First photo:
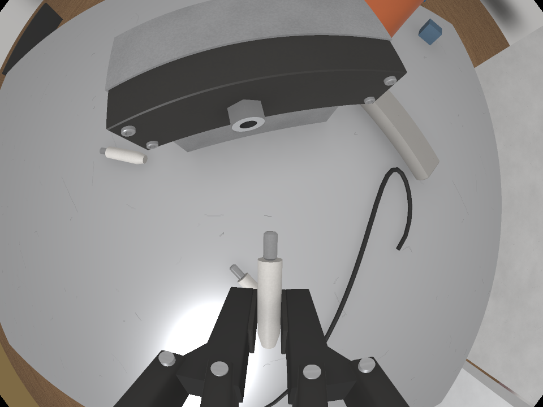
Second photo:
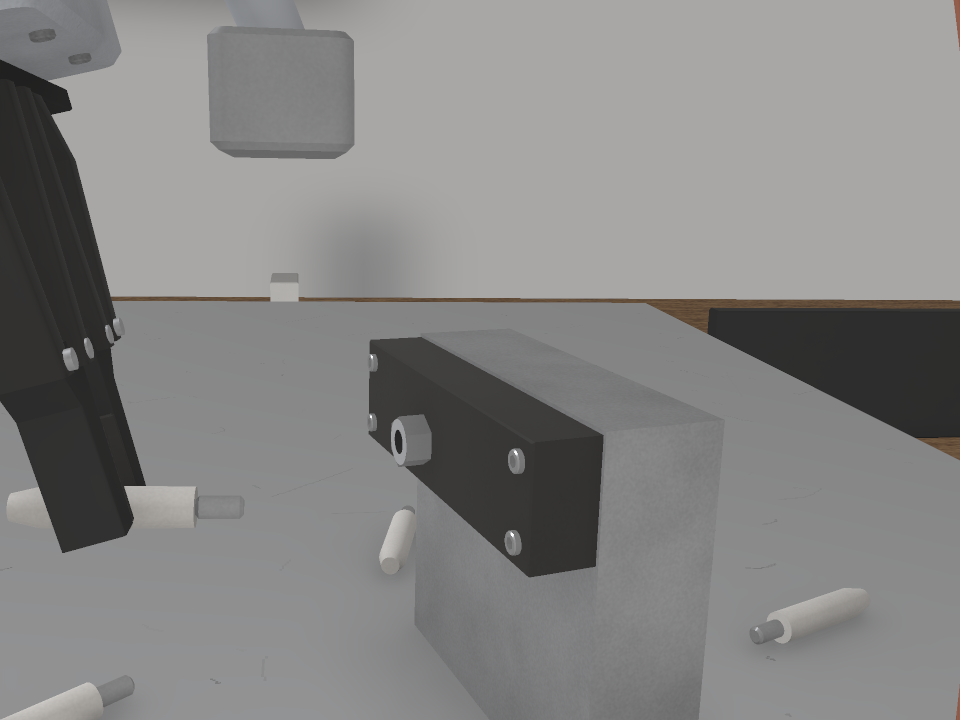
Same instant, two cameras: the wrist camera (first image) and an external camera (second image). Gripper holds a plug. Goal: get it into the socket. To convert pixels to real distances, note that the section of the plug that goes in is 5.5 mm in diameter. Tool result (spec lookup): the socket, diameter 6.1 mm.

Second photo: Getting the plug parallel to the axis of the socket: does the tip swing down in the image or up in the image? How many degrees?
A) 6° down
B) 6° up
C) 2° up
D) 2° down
B
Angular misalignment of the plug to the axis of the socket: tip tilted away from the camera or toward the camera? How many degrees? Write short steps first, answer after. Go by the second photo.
If it were straight, the plug would be seen about 80° from end-on
It's seen about 93° from end-on
Its back end leans 93 - 80 = 13° away from the camera, so its tip points toward the camera
=> 13° toward
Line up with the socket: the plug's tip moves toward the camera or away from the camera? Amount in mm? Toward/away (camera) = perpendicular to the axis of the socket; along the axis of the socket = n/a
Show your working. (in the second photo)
The second photo: tip at (243, 507), socket at (398, 441)
The first photo: tip at (270, 231), socket at (248, 124)
Let g be the gap along the axis, d the offset away from the second photo's camera, and s the offset downward in the second photo
s ≈ 11.7 mm
In the second photo it looks 37.8 mm out along the axis: 0.95 g + 0.32 d - 0.01 s = 37.8
In the first photo it looks -1.2 mm across the axis (right is positive): -0.95 d + 0.31 s = -1.2
Solving: g = 38.2 mm, d = 5.1 mm
=> 5.1 mm toward
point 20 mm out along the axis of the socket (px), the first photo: (261, 180)
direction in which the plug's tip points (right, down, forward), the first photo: [0.02, -1.00, 0.04]
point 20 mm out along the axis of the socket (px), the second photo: (320, 449)
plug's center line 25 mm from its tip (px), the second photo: (133, 507)
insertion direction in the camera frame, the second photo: [0.91, -0.06, 0.40]
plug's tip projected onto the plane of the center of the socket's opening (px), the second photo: (396, 489)
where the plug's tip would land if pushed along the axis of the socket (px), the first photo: (248, 137)
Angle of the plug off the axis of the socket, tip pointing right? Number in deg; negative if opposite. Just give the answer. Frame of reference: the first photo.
15
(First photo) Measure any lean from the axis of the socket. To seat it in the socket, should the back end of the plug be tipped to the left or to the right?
right
